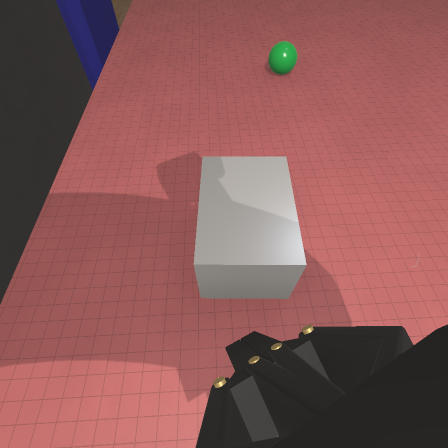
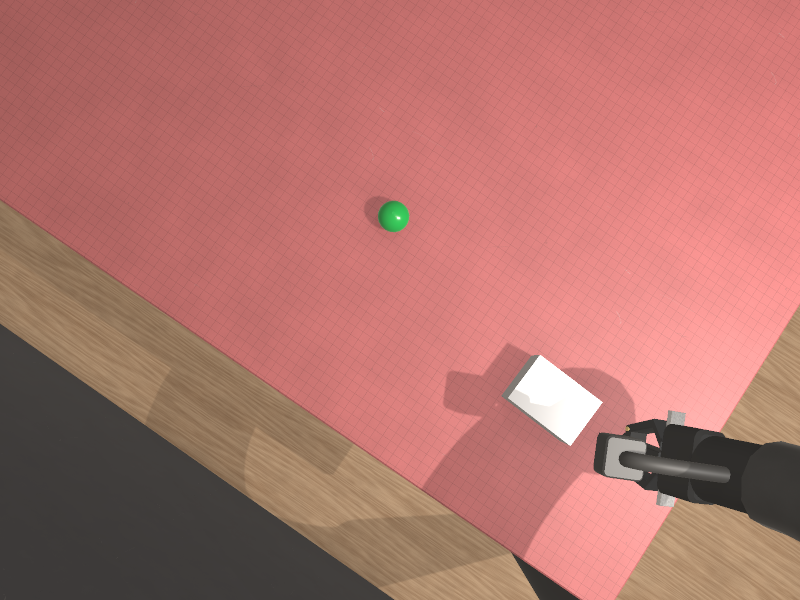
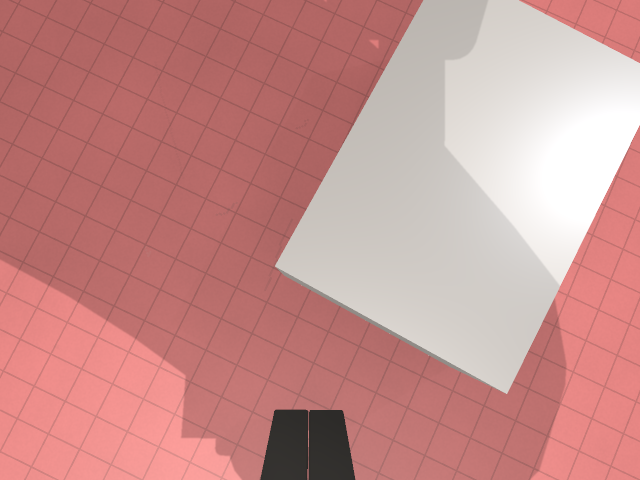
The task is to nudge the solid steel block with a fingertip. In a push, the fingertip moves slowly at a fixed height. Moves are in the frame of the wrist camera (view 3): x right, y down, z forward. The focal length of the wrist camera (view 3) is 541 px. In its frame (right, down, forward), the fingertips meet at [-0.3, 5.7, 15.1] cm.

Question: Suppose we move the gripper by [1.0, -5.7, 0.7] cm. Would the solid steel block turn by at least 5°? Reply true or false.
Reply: true

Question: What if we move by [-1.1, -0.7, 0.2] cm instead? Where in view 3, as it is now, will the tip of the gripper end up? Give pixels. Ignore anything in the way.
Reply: [269, 415]
